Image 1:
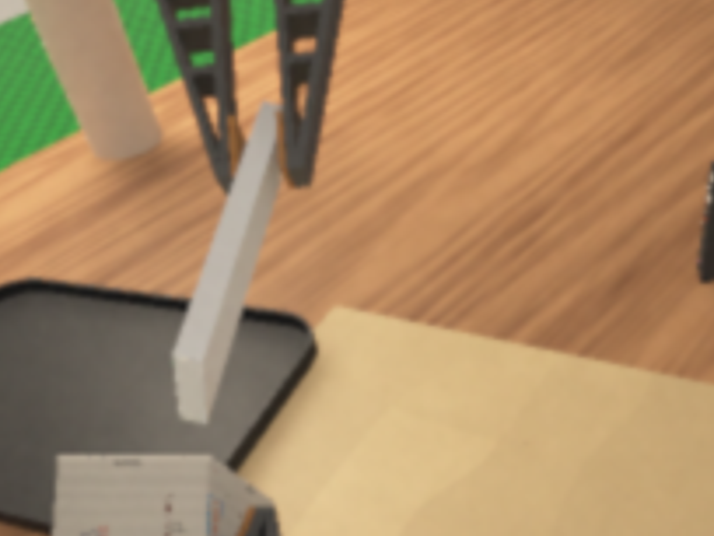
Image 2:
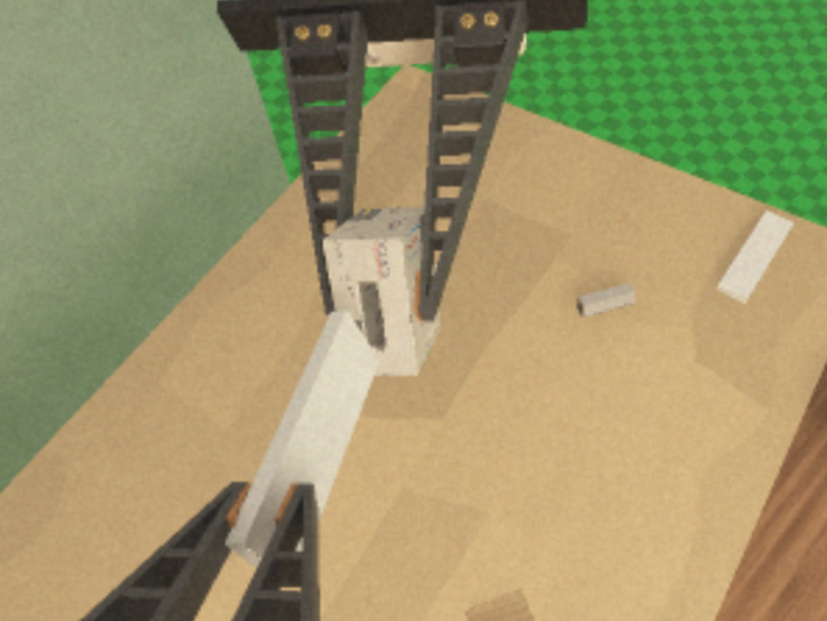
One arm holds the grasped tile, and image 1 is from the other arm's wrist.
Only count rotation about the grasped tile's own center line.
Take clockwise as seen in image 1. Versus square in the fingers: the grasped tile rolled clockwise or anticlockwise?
Clockwise
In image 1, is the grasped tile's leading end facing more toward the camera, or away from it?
Toward
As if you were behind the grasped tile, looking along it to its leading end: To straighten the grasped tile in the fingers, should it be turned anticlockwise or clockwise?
Clockwise
